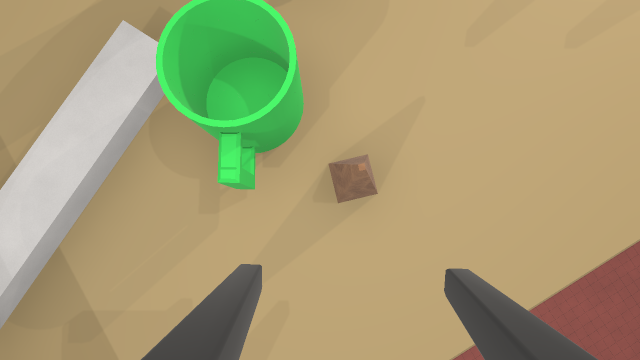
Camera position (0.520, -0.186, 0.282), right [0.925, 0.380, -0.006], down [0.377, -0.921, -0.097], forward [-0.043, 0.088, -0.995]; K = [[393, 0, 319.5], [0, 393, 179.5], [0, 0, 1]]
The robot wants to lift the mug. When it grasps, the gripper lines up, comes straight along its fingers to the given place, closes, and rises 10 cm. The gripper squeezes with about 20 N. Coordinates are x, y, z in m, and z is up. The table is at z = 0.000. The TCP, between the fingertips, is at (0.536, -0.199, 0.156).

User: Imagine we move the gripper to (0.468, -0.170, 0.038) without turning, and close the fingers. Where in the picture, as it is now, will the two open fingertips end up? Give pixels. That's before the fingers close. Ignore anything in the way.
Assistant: (209, 162) and (300, 164)

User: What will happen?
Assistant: It's held firmly, and lifts cleanly.

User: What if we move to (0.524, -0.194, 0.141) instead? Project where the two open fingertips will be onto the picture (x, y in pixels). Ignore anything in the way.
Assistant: (243, 244) and (403, 247)

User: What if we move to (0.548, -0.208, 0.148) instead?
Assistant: (288, 312) and (461, 316)

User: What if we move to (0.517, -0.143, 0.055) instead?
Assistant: (296, 147) and (394, 149)

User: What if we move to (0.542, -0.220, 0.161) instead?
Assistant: (250, 352) and (442, 356)

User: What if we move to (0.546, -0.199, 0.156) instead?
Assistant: (291, 289) and (475, 293)

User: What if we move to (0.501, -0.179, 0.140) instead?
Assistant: (200, 178) and (358, 181)
